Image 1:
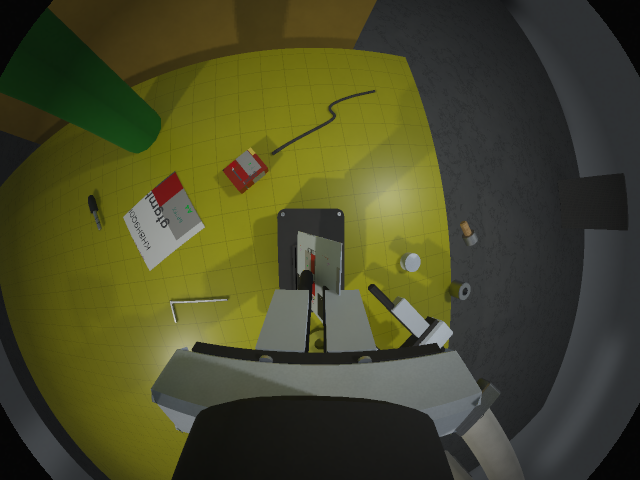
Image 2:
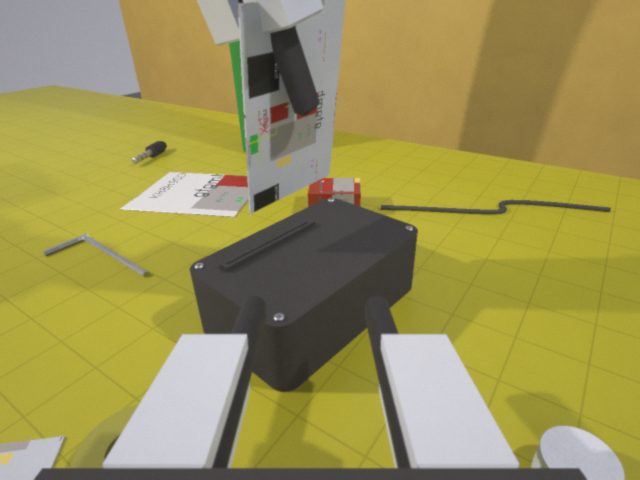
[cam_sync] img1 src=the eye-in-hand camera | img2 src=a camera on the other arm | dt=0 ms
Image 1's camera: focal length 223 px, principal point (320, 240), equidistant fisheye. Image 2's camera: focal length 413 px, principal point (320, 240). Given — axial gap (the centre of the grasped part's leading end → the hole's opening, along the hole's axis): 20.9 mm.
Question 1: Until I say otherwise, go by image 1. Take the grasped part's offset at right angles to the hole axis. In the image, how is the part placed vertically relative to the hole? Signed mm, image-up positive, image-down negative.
+16 mm

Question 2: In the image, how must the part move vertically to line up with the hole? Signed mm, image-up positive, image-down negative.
-16 mm

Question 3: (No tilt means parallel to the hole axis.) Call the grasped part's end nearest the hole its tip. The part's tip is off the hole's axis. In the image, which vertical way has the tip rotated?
Up

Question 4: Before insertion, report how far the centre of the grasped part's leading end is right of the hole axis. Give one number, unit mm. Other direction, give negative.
+1
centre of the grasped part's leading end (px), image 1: (298, 262)
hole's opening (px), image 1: (296, 275)
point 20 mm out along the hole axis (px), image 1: (297, 280)
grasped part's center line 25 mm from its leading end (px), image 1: (306, 268)
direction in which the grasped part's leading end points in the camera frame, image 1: [-0.34, -0.11, 0.93]
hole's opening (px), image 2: (270, 240)
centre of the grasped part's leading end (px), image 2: (292, 192)
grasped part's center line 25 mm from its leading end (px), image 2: (293, 147)
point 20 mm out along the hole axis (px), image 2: (267, 204)
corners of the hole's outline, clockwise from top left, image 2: (227, 262), (306, 221), (307, 222), (229, 263)
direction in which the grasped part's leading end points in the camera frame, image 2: [-0.06, 0.77, 0.64]
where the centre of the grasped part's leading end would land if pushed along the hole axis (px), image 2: (294, 229)
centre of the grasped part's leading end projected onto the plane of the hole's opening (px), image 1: (296, 258)
